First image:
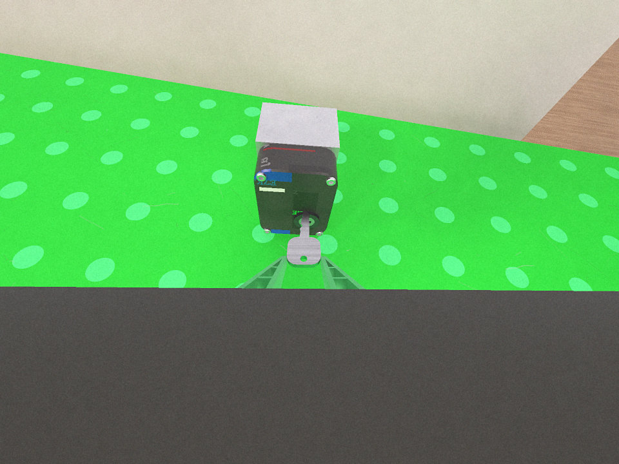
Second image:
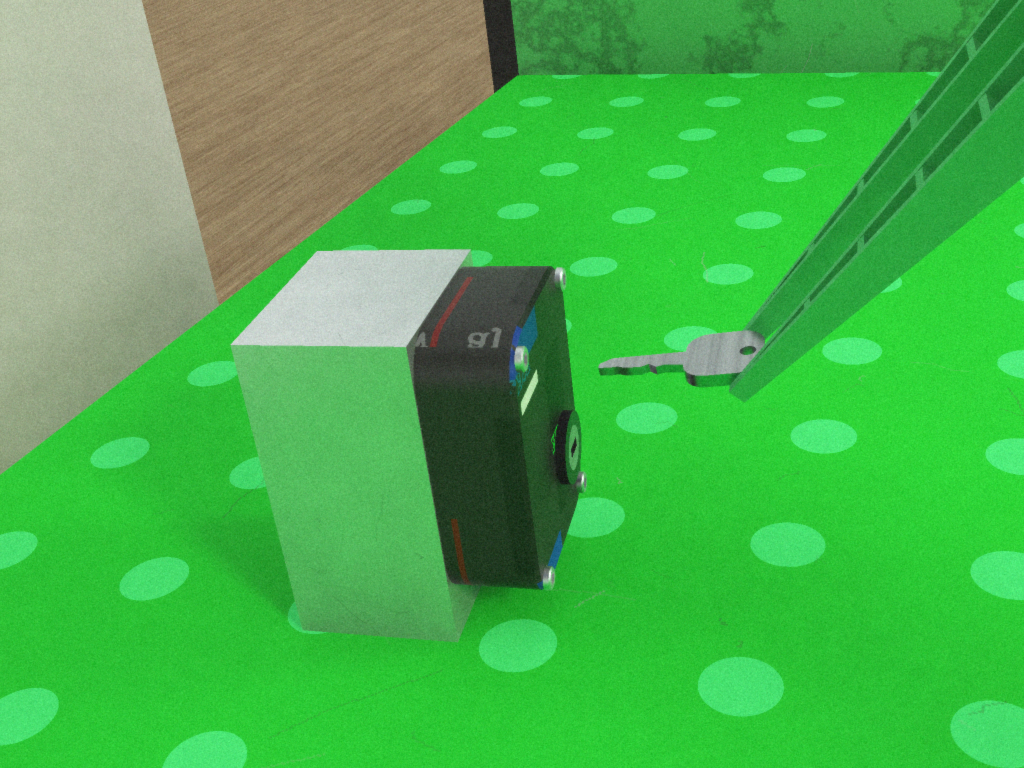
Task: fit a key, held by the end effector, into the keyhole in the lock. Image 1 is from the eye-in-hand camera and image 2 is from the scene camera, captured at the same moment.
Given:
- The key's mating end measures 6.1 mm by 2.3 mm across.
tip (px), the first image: (304, 212)
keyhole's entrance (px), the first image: (306, 221)
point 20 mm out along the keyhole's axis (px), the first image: (306, 244)
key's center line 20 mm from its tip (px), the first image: (304, 236)
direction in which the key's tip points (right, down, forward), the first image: [0.00, -0.78, 0.63]
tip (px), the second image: (599, 369)
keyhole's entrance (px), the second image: (573, 447)
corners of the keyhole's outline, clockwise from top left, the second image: (575, 436), (576, 445), (571, 459), (570, 449)
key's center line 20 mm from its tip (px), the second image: (678, 362)
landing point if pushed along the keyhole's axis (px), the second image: (562, 369)
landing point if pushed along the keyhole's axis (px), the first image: (304, 200)
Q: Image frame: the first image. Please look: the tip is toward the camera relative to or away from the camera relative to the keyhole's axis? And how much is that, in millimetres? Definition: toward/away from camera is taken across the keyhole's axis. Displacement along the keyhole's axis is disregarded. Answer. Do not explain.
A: 25.4 mm toward
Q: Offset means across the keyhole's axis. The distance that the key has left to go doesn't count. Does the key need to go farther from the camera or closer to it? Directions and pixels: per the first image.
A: Farther from the camera, by 25.4 mm.
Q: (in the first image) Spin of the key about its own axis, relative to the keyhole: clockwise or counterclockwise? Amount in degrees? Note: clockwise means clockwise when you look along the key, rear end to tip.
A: 3.9 deg counterclockwise
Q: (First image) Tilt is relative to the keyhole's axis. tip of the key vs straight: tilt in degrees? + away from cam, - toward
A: +6.9°
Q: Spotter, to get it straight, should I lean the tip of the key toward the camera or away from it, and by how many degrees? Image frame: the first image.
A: Toward the camera, 6.9°
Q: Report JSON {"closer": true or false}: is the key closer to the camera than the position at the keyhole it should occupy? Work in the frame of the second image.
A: {"closer": true}
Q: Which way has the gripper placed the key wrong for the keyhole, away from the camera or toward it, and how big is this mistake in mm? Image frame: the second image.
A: Toward the camera, 15.6 mm.
